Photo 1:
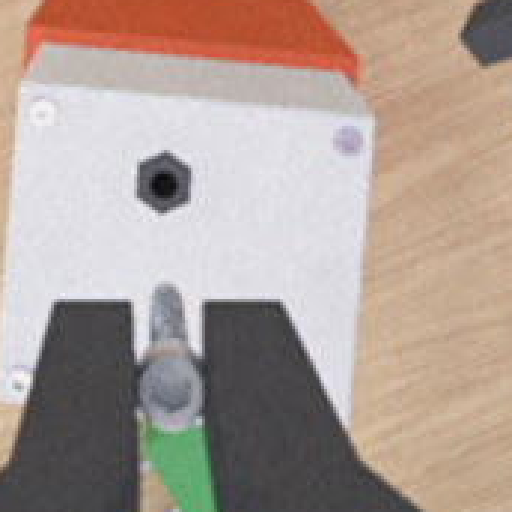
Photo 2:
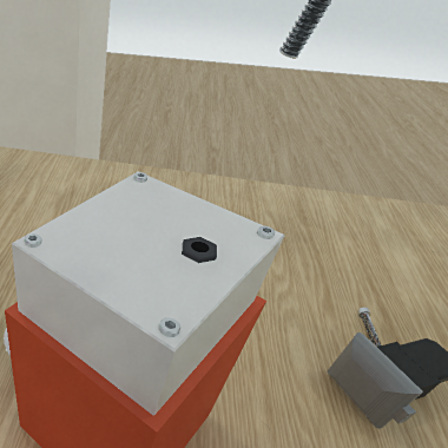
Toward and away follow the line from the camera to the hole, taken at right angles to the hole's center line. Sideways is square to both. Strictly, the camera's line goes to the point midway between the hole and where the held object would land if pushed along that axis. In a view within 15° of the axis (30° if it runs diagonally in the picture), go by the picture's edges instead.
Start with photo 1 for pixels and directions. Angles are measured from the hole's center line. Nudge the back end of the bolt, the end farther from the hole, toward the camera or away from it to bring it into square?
Away from it

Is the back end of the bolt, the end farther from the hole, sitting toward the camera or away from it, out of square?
Toward the camera

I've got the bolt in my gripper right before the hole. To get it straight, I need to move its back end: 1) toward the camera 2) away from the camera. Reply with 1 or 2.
2

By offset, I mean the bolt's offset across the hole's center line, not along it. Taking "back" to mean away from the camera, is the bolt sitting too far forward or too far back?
too far forward

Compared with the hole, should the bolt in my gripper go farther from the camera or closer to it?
It should go farther from the camera.

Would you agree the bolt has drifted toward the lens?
Yes
